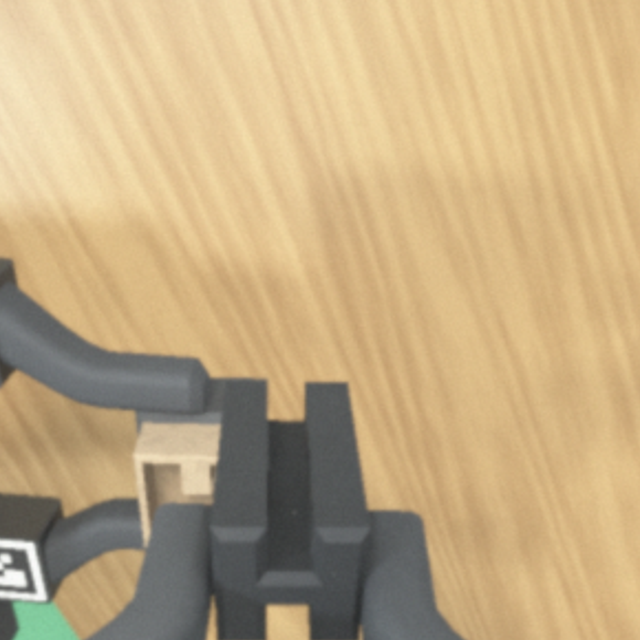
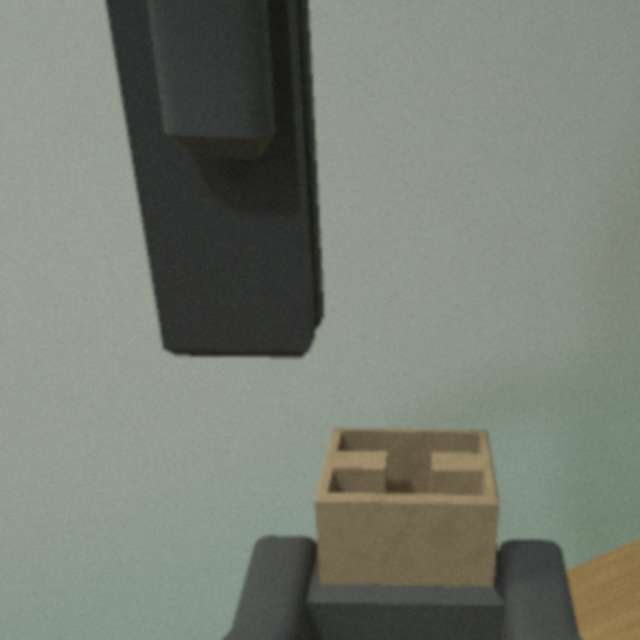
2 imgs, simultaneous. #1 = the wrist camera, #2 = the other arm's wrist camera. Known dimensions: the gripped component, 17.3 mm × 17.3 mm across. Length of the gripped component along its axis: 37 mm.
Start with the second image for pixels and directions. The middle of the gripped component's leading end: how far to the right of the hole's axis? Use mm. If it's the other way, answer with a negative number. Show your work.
Tip at (250,340), hole at (408,460)
Gap along the axis ≈ 9.3 mm
Pushed straight in, it lands at (258,411)
Its miss has a component of 147.2 px to the left
Scale that way ≈ 7.96 px/mm
Offset = 147.2 / 7.96 = 18.5 mm
Answer: -18.5
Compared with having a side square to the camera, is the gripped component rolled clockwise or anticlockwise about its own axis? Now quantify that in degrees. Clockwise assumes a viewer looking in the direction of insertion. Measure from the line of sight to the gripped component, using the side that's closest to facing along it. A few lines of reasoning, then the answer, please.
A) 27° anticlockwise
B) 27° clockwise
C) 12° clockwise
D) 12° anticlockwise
Across its tip, its midline runs from (191,339) to (309,340)
Square to the camera, that would run from (190,342) to (309,337)
So it's rolled about 12° clockwise
Answer: C
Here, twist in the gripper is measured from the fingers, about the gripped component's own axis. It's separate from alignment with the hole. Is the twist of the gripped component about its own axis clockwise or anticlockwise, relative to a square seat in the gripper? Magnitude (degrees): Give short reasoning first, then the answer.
Across its tip, its midline runs from (191,339) to (309,340)
Square in the fingers, that would run from (191,339) to (309,340)
So it's rolled about 0°
Answer: 0°
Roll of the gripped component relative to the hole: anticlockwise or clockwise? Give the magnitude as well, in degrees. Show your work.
Across its tip, its midline runs from (191,339) to (309,340)
Matched to the hole, that would run from (191,339) to (309,340)
So it's rolled about 0°
Answer: 0°
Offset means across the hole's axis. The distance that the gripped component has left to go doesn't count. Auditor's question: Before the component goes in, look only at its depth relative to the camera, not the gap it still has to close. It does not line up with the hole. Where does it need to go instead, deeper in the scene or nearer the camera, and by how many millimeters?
Nearer the camera, 17.4 mm
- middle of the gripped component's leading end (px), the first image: (285,431)
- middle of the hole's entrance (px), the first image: (197,507)
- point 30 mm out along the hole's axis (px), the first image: (178,626)
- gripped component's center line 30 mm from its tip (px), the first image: (288,556)
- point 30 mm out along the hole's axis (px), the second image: (411,170)
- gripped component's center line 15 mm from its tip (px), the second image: (236,208)
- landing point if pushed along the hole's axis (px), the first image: (286,402)
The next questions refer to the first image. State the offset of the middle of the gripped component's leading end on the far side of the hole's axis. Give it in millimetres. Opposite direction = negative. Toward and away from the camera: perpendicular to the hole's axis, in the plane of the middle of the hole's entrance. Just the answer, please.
-22.0
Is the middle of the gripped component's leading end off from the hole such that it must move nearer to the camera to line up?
no
